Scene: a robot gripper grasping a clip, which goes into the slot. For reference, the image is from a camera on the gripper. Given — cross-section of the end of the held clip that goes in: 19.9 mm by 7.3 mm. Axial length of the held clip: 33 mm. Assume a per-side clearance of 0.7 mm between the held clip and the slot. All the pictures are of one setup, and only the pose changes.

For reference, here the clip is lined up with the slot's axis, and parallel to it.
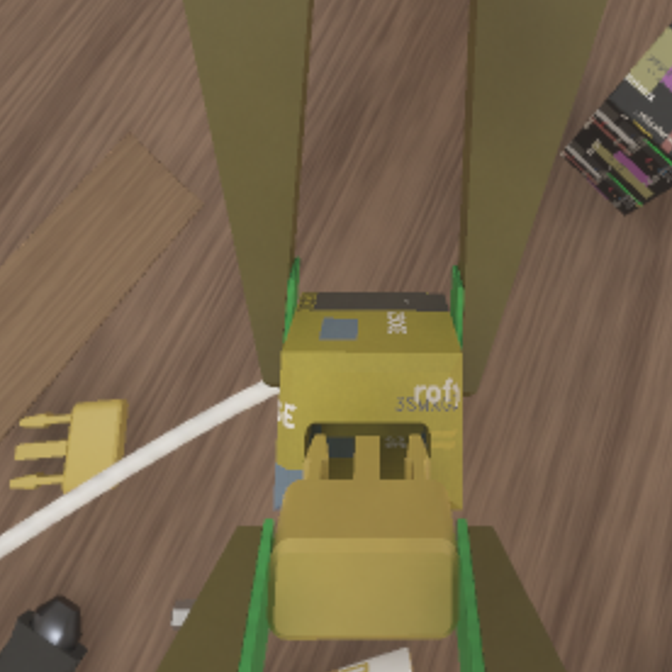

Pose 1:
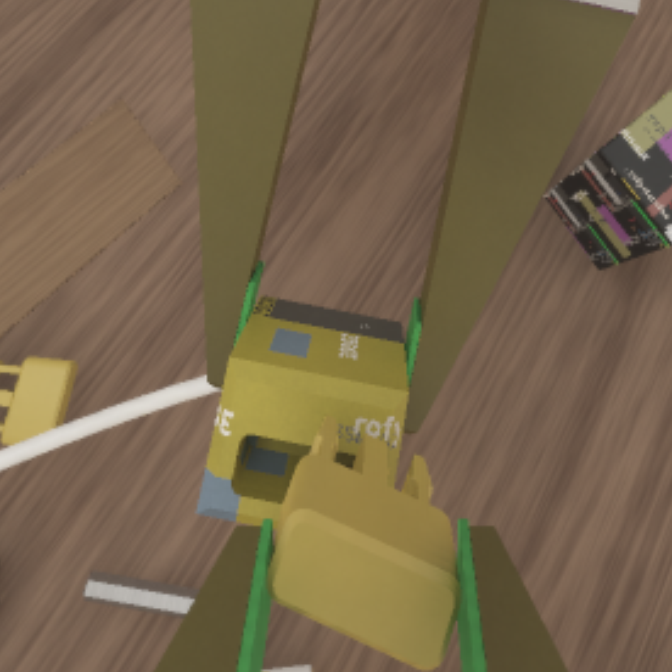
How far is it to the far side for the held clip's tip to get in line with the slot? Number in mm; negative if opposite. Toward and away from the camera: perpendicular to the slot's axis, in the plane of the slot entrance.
+4
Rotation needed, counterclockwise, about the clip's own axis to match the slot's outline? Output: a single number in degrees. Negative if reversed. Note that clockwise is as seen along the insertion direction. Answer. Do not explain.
+11
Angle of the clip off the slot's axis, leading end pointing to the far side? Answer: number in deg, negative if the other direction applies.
0
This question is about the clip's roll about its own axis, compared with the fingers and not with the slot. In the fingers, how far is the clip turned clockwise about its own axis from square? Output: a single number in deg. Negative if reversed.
+21
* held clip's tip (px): (367, 460)
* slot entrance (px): (297, 475)

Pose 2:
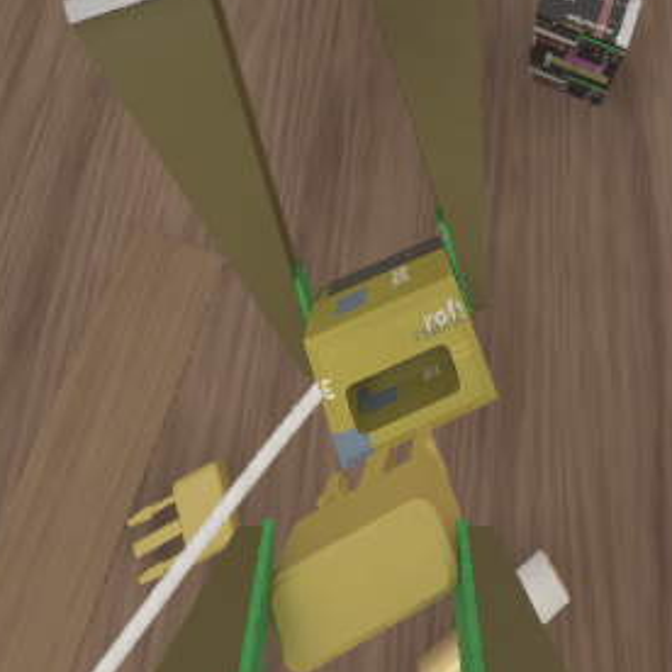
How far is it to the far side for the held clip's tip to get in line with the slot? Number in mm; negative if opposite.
-5
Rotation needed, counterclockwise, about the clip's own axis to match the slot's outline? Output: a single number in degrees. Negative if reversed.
-5
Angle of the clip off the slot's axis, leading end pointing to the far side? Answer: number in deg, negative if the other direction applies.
+4
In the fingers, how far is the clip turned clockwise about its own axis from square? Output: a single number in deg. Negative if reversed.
-26
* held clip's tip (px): (388, 473)
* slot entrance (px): (403, 388)

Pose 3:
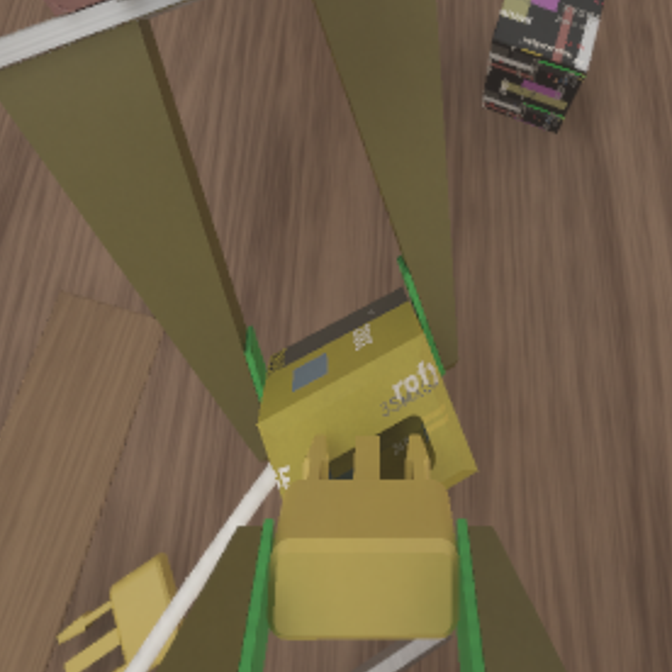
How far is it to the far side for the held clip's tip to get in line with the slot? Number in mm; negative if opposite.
+3
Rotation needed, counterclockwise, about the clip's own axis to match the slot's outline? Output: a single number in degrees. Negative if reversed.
+25
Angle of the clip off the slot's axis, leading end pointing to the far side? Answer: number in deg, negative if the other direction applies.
-2
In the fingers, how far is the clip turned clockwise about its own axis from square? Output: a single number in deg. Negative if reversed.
0
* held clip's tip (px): (367, 460)
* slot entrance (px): (372, 470)

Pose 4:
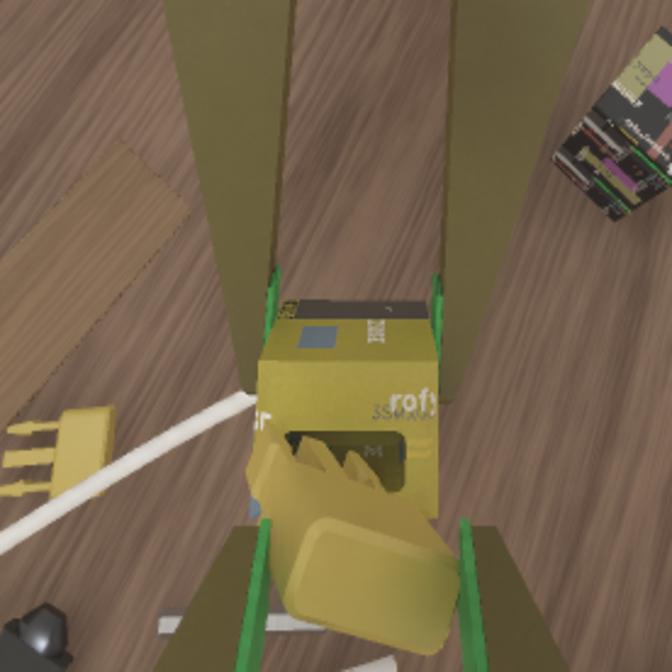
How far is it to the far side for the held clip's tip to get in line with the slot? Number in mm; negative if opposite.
+1
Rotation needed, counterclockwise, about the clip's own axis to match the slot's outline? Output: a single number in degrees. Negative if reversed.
+23
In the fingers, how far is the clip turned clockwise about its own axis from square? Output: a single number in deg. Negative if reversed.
+24
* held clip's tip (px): (303, 463)
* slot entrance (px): (343, 461)

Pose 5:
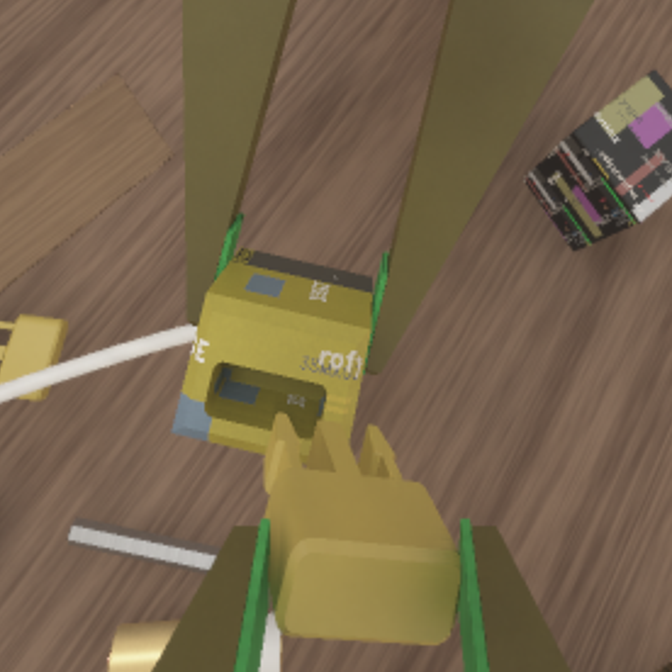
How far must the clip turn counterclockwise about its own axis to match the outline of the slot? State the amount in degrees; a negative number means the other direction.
+2
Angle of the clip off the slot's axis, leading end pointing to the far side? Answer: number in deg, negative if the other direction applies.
-2
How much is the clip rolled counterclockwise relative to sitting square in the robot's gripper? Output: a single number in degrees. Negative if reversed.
-14
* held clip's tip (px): (322, 444)
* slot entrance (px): (265, 400)

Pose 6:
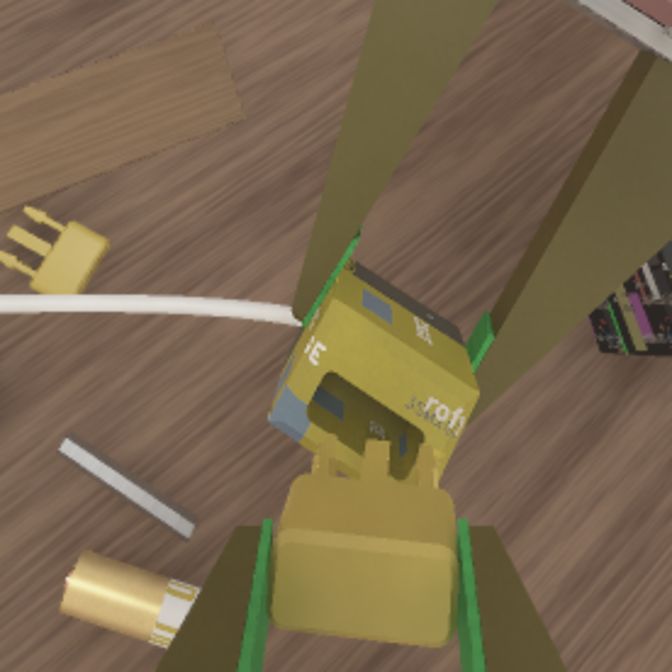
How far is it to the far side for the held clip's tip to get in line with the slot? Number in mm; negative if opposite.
-1
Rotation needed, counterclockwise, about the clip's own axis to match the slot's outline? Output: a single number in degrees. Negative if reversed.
-26
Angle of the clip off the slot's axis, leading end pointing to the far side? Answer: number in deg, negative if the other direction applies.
+1
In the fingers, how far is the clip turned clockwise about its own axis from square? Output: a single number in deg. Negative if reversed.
+4
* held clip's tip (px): (376, 465)
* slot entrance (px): (365, 425)

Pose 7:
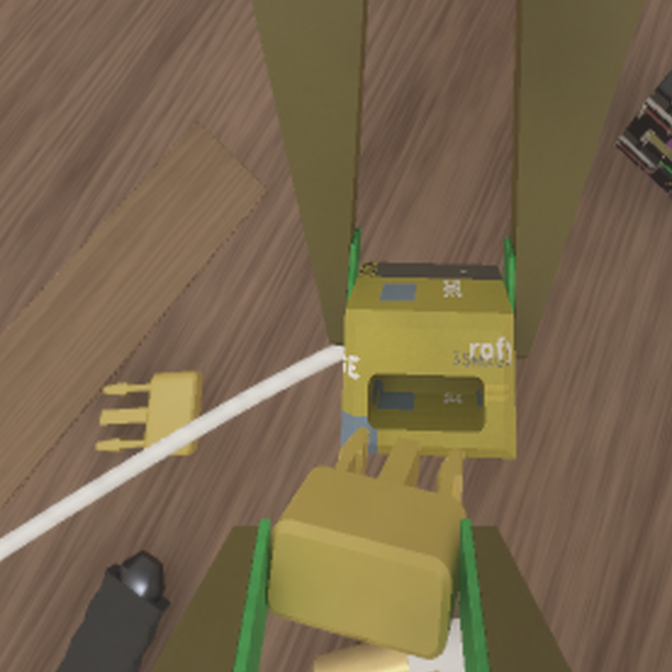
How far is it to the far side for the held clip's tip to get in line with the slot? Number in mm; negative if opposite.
-4
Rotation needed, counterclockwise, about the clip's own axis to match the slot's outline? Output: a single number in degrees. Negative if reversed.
+5
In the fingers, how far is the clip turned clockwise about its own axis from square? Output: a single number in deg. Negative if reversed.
+5
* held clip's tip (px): (407, 463)
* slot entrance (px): (426, 402)
